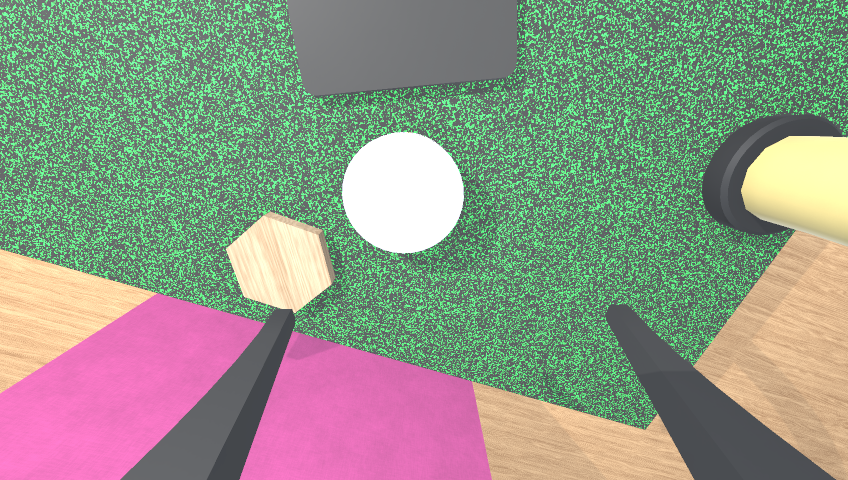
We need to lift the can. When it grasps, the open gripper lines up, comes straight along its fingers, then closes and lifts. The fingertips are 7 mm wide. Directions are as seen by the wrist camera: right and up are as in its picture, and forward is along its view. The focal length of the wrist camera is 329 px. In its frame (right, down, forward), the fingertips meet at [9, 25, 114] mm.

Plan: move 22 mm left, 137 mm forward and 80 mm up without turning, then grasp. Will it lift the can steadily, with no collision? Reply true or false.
true
